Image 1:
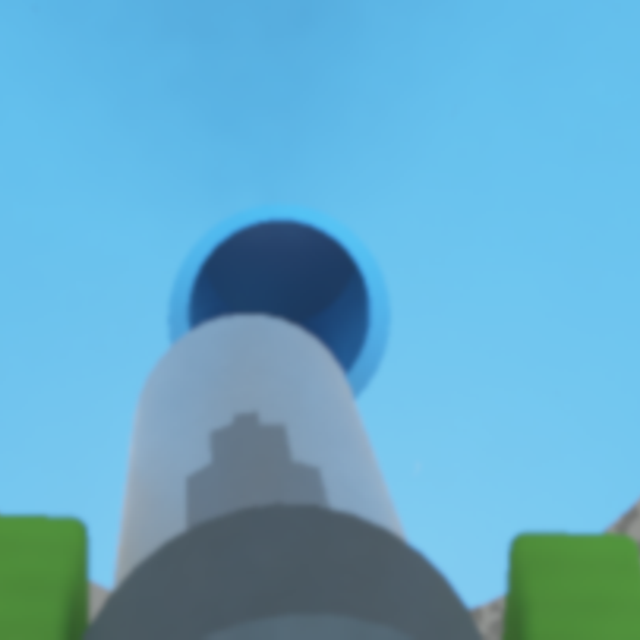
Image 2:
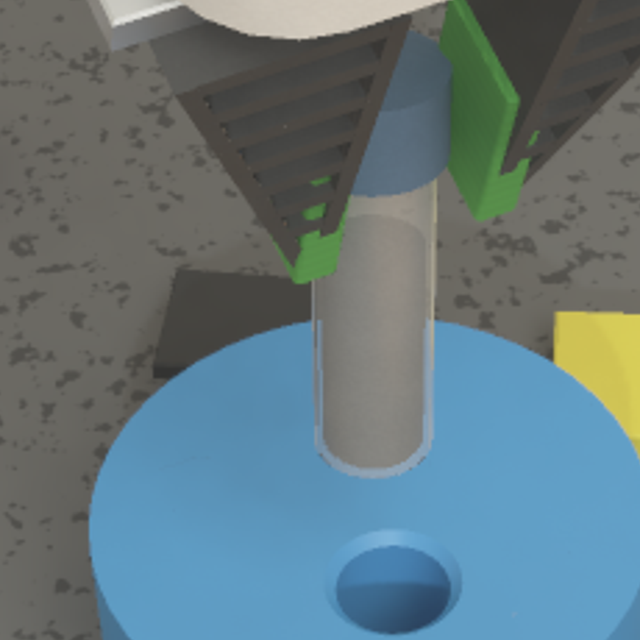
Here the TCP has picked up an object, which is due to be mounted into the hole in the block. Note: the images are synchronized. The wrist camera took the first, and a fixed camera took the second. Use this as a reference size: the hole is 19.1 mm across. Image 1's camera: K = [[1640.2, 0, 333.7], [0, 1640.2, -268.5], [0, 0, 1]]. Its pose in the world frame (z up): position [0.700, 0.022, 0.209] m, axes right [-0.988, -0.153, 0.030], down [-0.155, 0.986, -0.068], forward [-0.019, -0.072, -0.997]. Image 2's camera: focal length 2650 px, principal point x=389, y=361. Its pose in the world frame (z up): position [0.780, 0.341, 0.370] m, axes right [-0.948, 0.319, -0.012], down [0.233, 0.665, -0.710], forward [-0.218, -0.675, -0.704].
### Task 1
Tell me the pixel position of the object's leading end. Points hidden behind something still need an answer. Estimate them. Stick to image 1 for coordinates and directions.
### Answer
x=244, y=427
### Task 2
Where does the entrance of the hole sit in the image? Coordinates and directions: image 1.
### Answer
x=279, y=317
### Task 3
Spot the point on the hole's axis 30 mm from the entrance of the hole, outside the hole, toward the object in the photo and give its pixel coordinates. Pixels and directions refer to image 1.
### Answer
x=278, y=419
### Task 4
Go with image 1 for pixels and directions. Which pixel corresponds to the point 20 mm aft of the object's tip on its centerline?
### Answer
x=254, y=506
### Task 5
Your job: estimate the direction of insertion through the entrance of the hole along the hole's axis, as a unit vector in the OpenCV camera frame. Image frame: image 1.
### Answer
[-0.03, 0.07, 1.00]
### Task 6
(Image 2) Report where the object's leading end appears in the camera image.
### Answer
x=373, y=443
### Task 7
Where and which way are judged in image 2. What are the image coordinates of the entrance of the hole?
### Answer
x=393, y=581
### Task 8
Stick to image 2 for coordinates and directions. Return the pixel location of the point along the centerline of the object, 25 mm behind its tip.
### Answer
x=373, y=317
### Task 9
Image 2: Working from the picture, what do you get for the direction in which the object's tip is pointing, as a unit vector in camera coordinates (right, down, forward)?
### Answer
[0.00, 0.77, 0.64]
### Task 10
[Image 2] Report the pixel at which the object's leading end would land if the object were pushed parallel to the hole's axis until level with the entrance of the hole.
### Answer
x=376, y=584
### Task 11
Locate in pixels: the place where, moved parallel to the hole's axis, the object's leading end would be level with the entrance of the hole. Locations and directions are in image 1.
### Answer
x=252, y=311
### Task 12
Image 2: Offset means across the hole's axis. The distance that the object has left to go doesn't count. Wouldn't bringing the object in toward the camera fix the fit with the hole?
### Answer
No
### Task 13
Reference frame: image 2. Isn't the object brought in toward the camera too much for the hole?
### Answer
Yes
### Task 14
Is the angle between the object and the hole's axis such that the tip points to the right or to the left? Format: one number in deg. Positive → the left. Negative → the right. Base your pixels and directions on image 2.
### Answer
1
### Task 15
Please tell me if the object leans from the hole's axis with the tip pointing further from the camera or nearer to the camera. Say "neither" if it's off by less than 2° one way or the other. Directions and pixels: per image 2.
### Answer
nearer
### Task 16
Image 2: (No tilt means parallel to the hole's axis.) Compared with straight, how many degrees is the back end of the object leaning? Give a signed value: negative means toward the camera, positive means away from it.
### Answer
+5°
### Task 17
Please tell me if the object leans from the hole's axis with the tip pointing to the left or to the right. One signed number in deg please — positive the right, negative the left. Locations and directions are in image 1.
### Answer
-3
